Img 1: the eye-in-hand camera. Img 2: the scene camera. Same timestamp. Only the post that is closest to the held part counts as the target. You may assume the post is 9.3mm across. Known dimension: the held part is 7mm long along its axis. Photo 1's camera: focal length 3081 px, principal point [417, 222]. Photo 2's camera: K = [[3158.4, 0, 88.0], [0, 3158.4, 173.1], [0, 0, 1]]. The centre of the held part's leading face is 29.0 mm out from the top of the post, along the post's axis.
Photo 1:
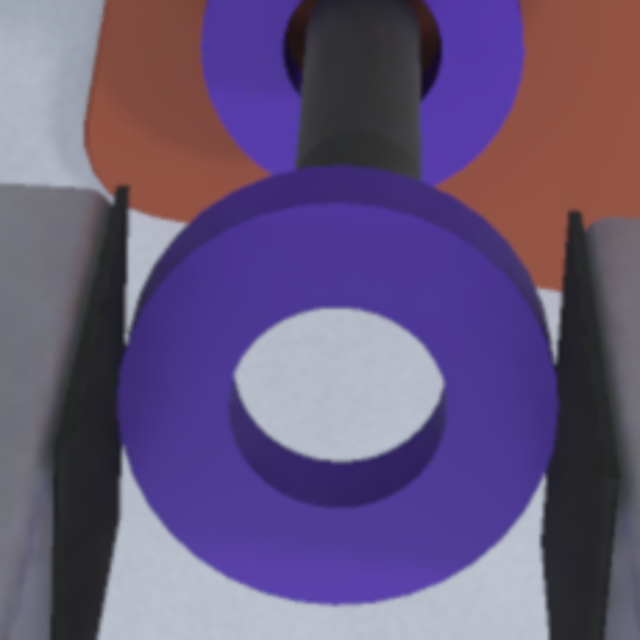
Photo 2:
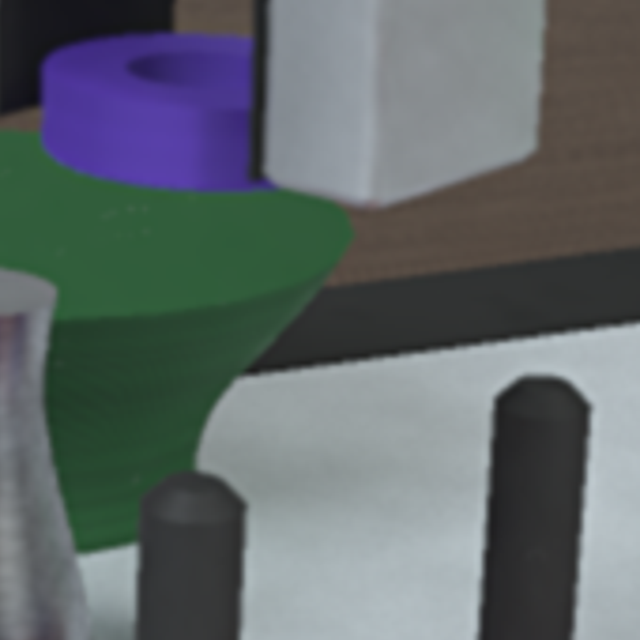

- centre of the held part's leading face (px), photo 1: [340, 364]
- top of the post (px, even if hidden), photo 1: [356, 202]
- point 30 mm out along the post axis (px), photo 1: [350, 371]
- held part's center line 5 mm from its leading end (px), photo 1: [338, 397]
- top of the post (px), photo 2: [194, 481]
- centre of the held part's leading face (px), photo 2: [201, 150]
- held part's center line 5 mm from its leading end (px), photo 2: [204, 91]
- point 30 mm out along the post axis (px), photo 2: [208, 139]
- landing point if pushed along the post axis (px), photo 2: [188, 479]
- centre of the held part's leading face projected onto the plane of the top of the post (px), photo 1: [347, 202]
